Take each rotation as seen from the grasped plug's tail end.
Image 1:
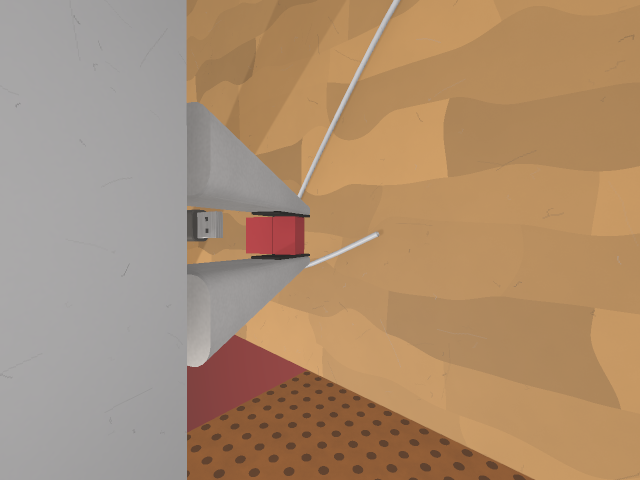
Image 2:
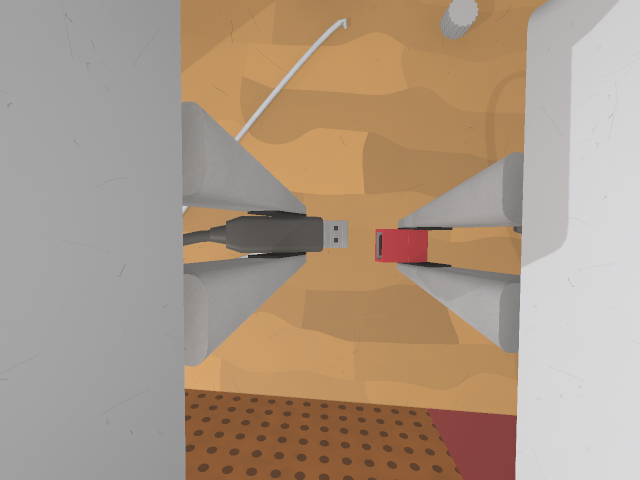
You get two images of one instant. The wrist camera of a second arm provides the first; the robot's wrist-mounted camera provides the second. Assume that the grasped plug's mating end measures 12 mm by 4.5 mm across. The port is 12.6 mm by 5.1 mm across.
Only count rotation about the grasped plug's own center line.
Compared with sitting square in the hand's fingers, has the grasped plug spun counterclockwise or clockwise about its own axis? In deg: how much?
0°
